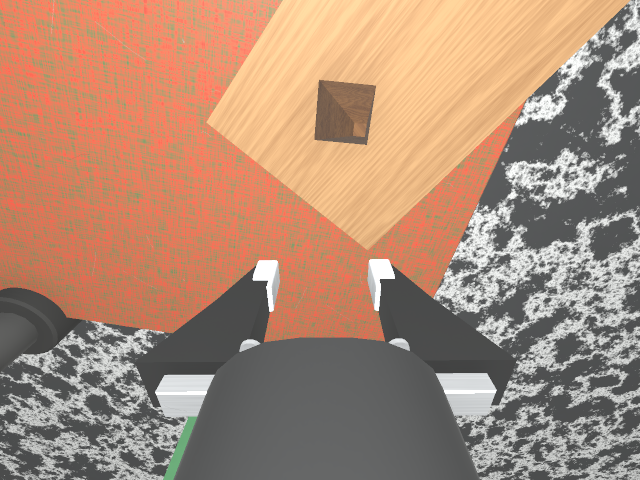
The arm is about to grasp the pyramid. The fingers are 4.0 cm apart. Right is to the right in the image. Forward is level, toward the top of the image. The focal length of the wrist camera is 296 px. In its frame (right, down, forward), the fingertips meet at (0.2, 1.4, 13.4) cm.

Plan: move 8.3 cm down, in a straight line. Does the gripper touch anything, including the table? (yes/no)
no

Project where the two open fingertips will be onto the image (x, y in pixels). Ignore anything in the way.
(294, 207) and (351, 206)

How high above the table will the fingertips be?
9.0 cm

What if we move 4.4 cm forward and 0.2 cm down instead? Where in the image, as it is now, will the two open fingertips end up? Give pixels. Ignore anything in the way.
(272, 174) and (375, 173)

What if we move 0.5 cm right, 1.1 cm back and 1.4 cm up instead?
(288, 311) and (383, 311)

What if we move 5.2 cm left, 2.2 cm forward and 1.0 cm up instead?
(138, 238) and (240, 237)
